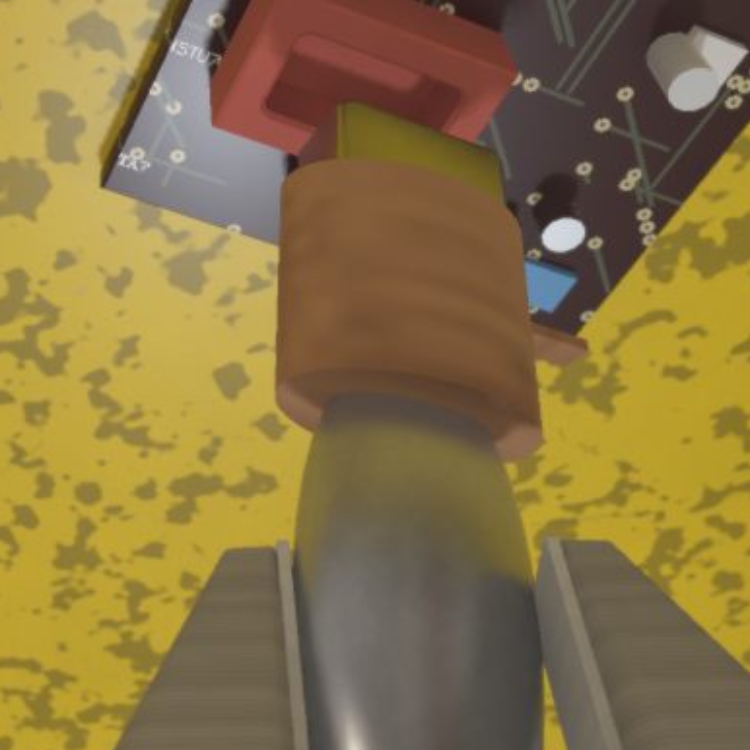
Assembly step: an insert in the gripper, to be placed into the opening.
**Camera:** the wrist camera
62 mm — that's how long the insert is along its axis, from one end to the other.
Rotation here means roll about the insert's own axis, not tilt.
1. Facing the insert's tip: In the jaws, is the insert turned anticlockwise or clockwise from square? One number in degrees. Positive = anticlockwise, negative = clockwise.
25
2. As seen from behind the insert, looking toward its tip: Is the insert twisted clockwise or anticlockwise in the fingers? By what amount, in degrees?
Clockwise, 25 deg
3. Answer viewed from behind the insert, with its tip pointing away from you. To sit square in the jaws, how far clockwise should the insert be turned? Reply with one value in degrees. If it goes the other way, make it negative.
-25
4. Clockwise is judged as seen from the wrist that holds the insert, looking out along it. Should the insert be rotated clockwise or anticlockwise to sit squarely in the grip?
Anticlockwise
